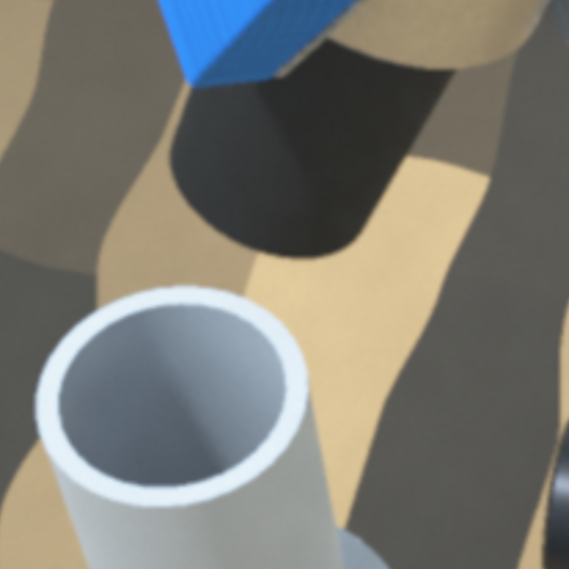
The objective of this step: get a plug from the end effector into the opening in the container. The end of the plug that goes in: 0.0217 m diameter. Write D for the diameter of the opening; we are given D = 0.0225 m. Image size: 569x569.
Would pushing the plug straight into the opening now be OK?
Not yet. Swing the plug's tail end 25.7° to the left, pivoting on its leading end. Move the plug 13.8 mm to the left and 9.0 mm nearer to the camera. Then slide it straight in.
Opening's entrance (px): x=172, y=393
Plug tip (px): x=270, y=181
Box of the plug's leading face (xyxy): [169, 106, 368, 259]
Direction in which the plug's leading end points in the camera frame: [-0.43, 0.59, 0.69]
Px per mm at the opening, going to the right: 10.3
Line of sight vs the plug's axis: 48.6°
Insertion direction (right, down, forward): [-0.02, 0.54, 0.84]
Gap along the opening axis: 17.6 mm
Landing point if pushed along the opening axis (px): x=292, y=294
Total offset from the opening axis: 16.5 mm
